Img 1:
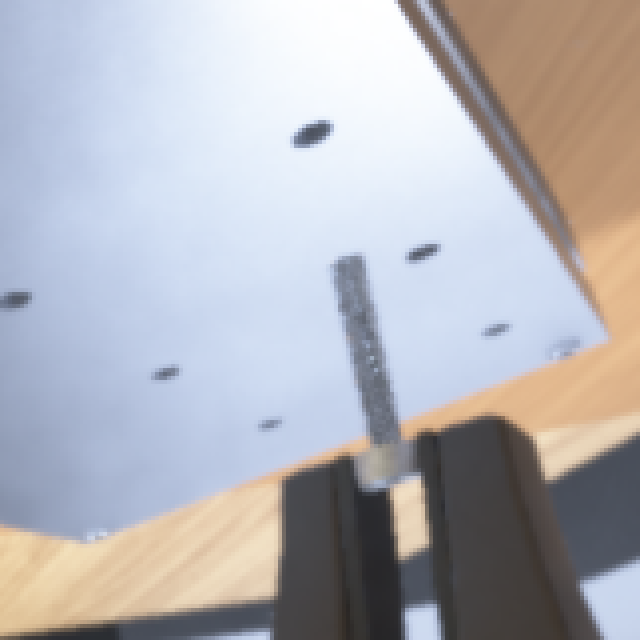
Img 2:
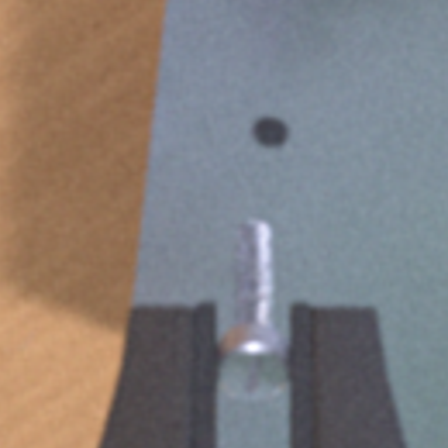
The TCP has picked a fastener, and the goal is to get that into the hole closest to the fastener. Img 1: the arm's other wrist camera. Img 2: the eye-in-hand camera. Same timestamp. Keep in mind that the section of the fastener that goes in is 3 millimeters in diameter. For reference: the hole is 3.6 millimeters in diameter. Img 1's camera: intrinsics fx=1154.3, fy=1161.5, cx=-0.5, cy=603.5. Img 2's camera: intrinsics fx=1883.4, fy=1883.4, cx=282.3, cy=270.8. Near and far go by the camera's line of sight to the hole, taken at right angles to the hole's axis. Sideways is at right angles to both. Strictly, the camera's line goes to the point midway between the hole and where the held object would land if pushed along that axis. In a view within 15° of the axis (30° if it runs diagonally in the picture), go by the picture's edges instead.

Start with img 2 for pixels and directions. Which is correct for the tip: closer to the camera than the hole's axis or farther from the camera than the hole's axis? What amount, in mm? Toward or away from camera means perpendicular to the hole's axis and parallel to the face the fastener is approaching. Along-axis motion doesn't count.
1 mm farther
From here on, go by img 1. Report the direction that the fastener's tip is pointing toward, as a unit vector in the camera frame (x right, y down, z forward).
[-0.20, -0.98, 0.06]
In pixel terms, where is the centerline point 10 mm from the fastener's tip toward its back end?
(372, 378)
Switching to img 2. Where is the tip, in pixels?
(253, 232)
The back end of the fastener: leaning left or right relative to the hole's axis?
Right
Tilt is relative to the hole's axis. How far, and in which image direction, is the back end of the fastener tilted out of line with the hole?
6° to the right
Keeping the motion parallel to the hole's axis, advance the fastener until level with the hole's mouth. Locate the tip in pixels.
(270, 140)
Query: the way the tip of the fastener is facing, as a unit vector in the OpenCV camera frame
[-0.01, -0.61, 0.79]
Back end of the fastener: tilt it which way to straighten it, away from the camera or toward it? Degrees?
Away from the camera, 8°
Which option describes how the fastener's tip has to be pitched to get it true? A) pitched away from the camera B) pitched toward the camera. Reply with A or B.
B
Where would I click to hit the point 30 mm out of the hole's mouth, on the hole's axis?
(227, 378)
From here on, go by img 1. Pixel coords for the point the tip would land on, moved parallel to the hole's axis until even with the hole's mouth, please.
(307, 131)
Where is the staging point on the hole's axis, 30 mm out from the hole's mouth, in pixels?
(410, 462)
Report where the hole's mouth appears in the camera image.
(312, 134)
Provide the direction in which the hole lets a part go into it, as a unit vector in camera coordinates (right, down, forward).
[-0.20, -0.95, 0.23]
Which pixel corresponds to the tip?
(346, 260)
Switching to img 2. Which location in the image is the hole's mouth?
(270, 132)
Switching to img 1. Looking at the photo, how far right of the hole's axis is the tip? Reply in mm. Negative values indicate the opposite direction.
0
